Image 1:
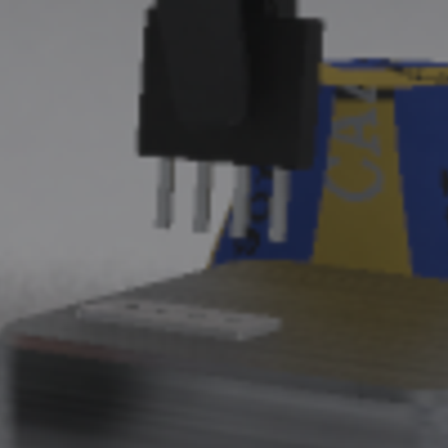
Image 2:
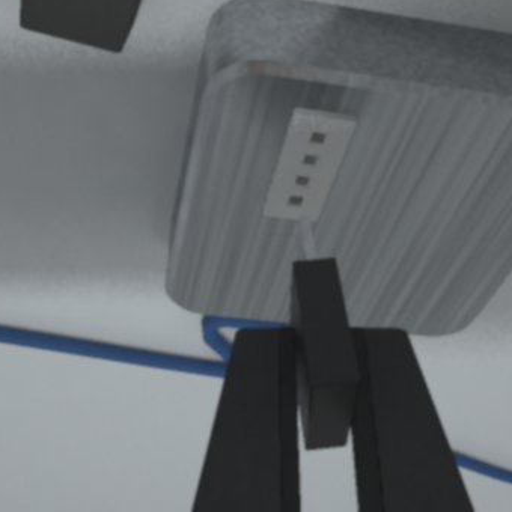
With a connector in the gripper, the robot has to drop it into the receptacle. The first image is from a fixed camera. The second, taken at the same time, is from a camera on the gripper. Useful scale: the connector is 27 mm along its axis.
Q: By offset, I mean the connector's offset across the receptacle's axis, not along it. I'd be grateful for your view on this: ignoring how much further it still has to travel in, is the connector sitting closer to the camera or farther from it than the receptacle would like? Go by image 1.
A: closer

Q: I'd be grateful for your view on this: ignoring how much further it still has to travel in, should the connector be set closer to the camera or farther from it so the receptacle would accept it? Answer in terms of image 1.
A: farther

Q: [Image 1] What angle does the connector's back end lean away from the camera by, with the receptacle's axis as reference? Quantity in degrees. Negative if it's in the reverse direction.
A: 5

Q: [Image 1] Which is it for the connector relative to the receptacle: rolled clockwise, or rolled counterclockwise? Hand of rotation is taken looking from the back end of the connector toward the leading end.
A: counterclockwise

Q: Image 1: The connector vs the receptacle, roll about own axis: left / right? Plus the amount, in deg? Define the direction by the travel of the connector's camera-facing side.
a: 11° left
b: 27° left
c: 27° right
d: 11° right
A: d

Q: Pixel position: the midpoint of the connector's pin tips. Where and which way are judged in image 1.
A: [219, 234]

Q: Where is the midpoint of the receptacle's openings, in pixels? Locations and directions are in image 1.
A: [179, 313]

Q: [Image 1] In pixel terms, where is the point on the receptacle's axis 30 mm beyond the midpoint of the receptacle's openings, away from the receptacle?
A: [180, 75]

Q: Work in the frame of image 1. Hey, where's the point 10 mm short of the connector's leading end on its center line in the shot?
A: [225, 154]

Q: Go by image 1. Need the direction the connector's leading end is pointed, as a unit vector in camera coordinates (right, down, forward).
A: [-0.07, 0.99, 0.10]

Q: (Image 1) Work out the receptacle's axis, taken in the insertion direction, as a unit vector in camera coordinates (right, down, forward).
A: [-0.01, 0.98, 0.18]

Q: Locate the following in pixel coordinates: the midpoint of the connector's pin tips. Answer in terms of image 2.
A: [301, 247]

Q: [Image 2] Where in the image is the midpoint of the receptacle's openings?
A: [306, 171]

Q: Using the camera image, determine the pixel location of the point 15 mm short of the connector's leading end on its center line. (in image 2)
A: [316, 334]

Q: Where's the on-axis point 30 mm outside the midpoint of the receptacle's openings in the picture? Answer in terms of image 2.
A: [316, 341]

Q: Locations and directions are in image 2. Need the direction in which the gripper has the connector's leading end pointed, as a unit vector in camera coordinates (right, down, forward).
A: [-0.11, -0.75, 0.65]

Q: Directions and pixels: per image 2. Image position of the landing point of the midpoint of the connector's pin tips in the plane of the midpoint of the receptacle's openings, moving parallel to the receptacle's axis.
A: [299, 194]

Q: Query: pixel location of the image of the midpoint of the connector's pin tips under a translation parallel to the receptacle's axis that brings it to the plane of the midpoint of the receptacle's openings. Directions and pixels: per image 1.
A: [219, 318]
